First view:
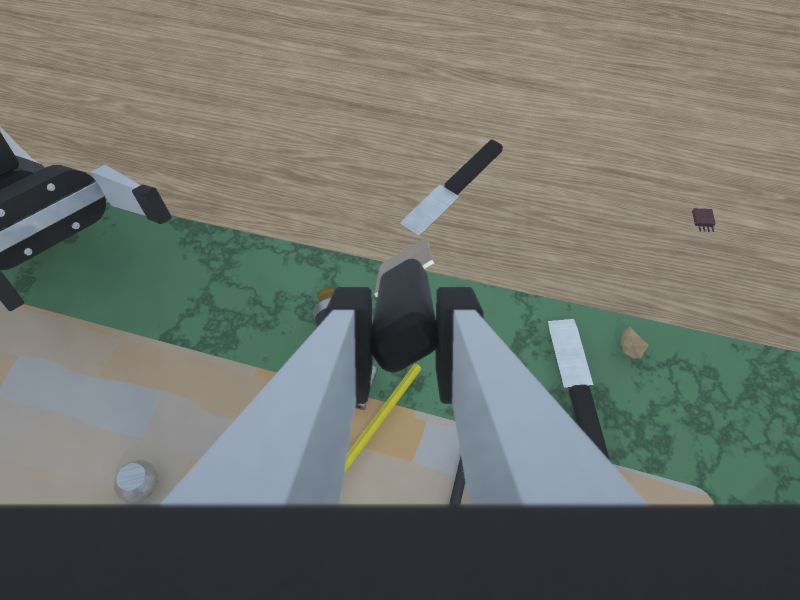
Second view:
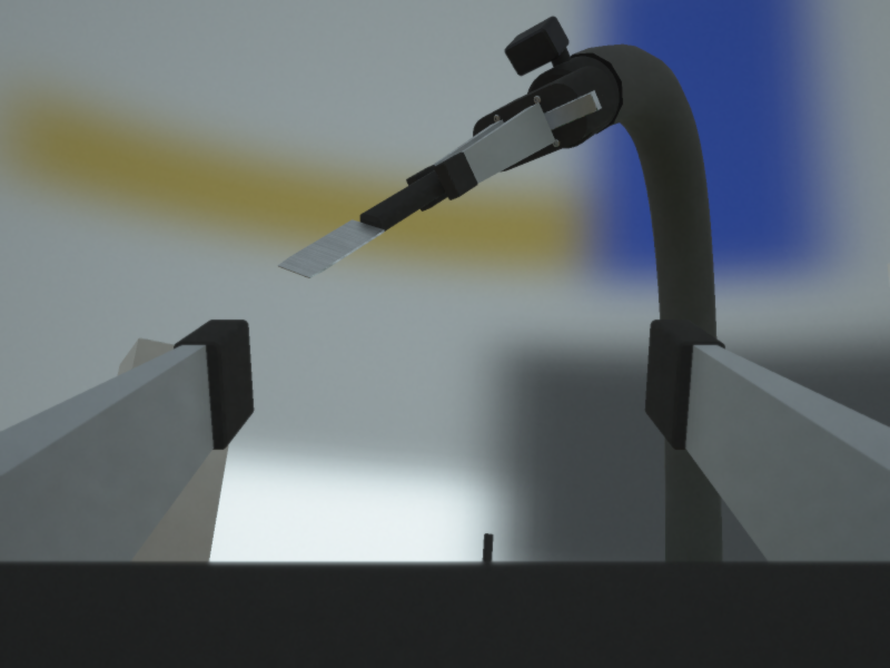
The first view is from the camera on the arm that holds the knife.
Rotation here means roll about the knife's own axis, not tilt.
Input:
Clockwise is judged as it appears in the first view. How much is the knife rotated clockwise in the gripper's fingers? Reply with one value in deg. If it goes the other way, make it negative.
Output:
-31.0

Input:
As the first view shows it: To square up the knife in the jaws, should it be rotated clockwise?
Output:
Yes
